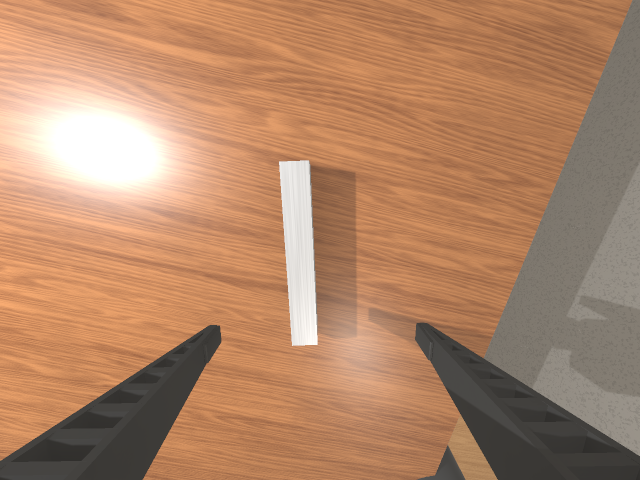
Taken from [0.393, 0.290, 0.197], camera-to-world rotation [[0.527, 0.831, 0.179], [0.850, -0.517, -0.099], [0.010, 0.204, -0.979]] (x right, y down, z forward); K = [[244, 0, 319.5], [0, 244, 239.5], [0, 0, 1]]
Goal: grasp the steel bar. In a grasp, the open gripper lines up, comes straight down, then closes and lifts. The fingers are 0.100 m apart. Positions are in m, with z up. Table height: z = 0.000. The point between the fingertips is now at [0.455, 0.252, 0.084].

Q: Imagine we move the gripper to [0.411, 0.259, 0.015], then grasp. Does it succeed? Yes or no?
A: Yes

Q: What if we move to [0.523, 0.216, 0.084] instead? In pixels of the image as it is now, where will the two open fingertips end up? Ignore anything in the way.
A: [241, 453] and [413, 451]

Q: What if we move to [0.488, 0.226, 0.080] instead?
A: [222, 396] and [398, 393]

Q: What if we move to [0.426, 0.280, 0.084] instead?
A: [231, 258] and [438, 257]

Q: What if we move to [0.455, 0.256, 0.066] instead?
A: [238, 312] and [409, 310]

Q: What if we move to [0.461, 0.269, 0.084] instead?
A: [254, 326] and [449, 324]

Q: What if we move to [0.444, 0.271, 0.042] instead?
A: [259, 269] and [408, 268]

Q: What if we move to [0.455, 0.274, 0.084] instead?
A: [257, 311] and [454, 309]

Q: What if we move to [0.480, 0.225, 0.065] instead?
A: [223, 366] and [383, 364]
